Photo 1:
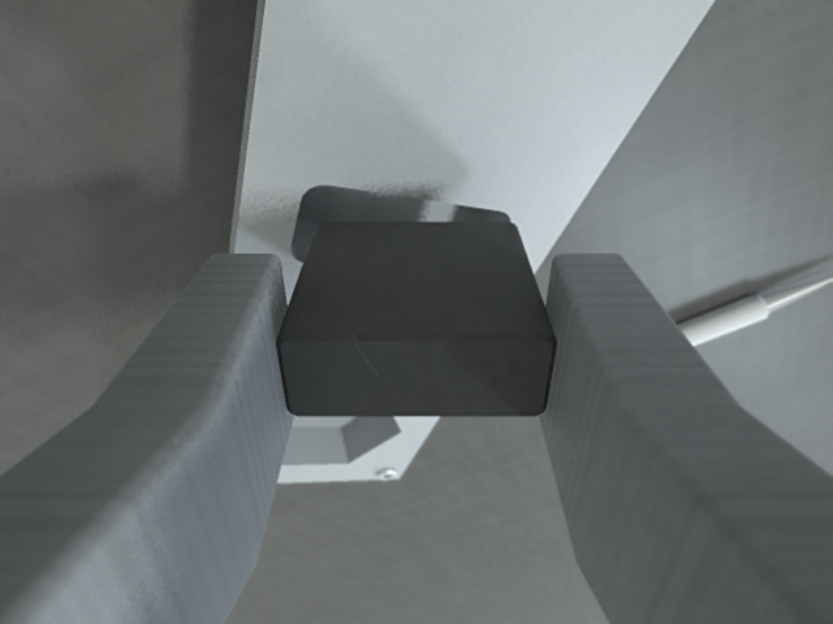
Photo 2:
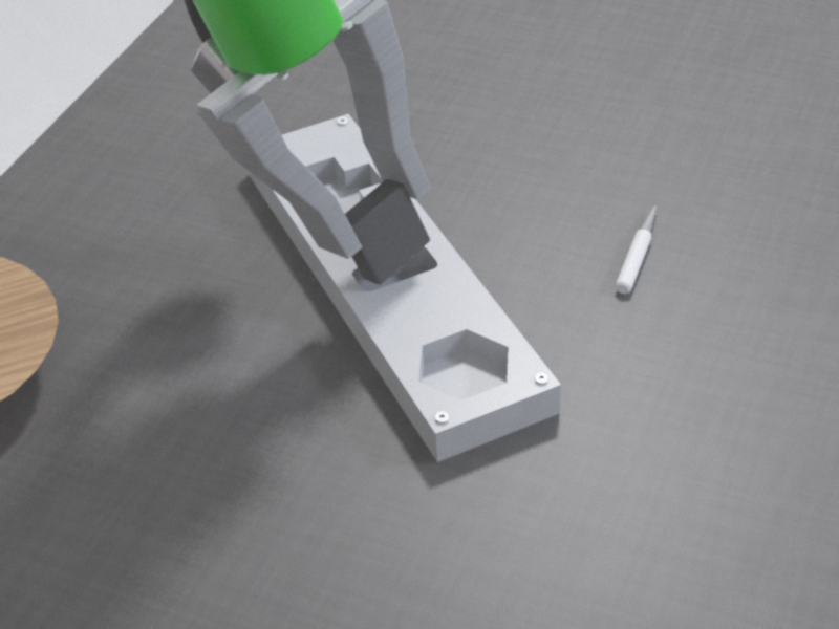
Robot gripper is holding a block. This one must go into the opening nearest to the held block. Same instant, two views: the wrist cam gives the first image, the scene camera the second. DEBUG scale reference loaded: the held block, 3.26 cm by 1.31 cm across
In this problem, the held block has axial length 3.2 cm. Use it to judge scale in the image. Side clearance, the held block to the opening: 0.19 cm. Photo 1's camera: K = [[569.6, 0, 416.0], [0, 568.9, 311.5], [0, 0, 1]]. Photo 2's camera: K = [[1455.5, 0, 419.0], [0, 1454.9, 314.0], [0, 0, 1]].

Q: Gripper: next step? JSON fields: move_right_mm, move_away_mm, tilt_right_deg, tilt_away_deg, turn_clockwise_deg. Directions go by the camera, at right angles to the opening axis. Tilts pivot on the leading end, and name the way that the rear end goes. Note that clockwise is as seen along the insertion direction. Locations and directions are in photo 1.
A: {"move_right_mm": -1.4, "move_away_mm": -0.6, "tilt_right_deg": 7, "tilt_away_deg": 19, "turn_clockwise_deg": 17}
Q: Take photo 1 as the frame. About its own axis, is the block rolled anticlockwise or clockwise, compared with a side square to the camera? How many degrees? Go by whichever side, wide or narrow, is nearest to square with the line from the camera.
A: 0.0°
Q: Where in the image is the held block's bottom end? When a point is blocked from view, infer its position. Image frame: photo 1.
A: [416, 256]
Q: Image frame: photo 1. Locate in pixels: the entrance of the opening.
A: [403, 237]
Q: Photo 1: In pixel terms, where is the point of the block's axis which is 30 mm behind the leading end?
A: [416, 372]
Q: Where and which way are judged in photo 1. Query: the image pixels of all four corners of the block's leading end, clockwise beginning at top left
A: [318, 224], [514, 224], [507, 286], [325, 286]
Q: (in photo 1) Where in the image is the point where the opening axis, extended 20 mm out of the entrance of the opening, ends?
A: [425, 329]
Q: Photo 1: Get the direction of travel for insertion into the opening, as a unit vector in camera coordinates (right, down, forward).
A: [-0.18, -0.76, 0.62]
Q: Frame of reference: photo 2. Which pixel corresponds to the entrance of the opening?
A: [395, 268]
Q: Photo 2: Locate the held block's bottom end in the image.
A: [397, 259]
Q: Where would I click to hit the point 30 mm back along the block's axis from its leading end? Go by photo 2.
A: [370, 205]
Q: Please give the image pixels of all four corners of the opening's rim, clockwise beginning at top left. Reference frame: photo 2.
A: [349, 270], [424, 244], [440, 266], [364, 293]
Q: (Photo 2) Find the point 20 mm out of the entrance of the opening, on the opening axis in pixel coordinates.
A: [392, 233]
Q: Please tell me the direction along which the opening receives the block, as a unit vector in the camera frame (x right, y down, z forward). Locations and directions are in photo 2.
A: [0.05, 0.73, 0.68]
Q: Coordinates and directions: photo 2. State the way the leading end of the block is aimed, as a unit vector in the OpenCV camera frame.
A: [0.38, 0.74, 0.56]
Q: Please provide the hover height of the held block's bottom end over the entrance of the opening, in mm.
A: 5 mm
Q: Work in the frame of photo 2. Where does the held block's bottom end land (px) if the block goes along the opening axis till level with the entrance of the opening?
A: [398, 267]
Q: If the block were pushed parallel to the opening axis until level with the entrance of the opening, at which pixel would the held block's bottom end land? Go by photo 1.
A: [411, 238]
